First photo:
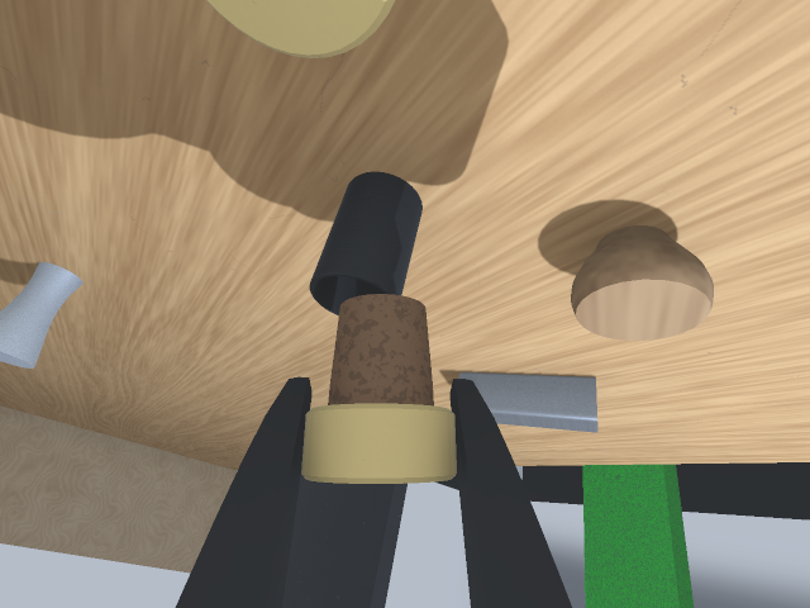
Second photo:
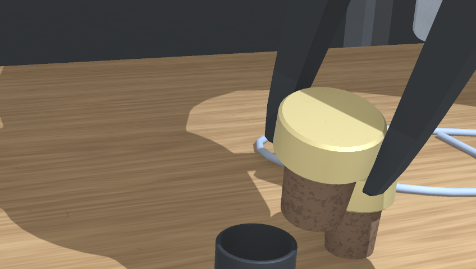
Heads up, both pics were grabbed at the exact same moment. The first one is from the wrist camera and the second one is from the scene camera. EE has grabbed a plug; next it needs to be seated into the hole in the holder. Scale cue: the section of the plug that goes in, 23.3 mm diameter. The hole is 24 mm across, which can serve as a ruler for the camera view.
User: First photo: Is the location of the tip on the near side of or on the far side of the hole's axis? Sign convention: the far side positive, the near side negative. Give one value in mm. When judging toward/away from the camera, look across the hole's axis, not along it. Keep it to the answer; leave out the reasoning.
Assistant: -17.0
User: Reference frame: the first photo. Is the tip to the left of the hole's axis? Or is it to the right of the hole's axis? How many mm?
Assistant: 8.1 mm right
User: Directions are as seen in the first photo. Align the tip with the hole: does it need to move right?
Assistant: No
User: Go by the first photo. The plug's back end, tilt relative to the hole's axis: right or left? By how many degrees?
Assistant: 13° right
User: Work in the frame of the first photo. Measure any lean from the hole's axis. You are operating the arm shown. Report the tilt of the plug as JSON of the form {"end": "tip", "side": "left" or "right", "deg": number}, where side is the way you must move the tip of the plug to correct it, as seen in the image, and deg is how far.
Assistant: {"end": "tip", "side": "right", "deg": 13}
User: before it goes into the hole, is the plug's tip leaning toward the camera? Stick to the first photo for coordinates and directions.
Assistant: yes
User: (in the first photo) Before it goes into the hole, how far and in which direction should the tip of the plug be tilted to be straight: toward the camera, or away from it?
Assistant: 9° away from the camera
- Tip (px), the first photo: (383, 309)
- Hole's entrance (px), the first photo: (353, 300)
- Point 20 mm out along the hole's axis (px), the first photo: (333, 364)
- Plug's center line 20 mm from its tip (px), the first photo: (381, 392)
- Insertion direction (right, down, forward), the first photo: [0.20, -0.84, 0.50]
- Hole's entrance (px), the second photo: (256, 241)
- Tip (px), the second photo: (312, 209)
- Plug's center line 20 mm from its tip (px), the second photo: (322, 162)
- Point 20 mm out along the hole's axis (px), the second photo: (260, 185)
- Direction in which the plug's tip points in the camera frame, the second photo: [-0.11, 0.80, 0.59]
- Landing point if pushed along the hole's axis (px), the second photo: (309, 234)
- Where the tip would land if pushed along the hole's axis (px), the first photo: (391, 278)
